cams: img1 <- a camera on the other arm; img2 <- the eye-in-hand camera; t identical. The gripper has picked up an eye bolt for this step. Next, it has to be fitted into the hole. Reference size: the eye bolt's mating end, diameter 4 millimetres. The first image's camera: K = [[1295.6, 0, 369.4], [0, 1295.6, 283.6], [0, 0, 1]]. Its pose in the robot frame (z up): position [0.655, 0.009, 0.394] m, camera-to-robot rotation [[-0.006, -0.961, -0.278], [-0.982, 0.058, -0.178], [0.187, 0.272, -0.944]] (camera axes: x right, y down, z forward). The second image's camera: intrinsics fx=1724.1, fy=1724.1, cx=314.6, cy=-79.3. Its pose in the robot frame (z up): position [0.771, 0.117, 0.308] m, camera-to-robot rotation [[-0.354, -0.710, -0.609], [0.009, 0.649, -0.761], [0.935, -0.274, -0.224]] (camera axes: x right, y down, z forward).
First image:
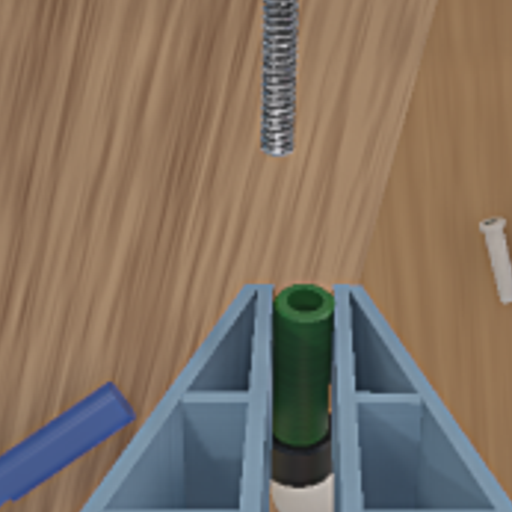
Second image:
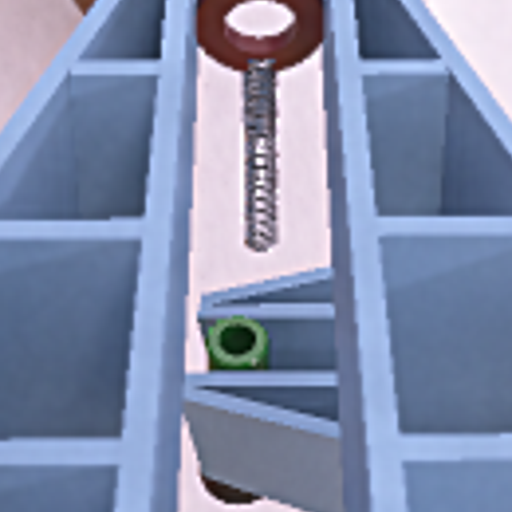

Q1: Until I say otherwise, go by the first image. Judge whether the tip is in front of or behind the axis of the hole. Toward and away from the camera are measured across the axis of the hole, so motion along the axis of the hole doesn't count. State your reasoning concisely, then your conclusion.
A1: The first image: tip at (277, 149), hole at (305, 300)
The second image: tip at (260, 240), hole at (237, 339)
Let g be the gap along the axis, d the offset away from the first image's camera, and s the offset to the right in the first image
s ≈ -4.0 mm
In the first image it looks 17.2 mm out along the axis: 0.78 g + 0.62 d + 0.01 s = 17.2
In the second image it looks 2.9 mm across the axis (right is positive): -0.98 d + 0.19 s = 2.9
Solving: g = 25.1 mm, d = -3.7 mm
=> in front
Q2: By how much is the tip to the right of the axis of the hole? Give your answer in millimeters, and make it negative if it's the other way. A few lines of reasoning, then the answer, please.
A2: Tip at (277, 149), hole at (305, 300)
Gap along the axis ≈ 24.9 mm
Pushed straight in, it lands at (273, 317)
Its miss has a component of 31.2 px to the left
Scale that way ≈ 7.86 px/mm
Offset = 31.2 / 7.86 = 4.0 mm
=> -4.0
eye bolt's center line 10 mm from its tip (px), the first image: (279, 71)
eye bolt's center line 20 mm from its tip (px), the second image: (260, 119)
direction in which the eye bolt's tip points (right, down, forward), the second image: [-0.02, 0.76, 0.65]
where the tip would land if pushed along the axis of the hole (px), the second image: (261, 370)
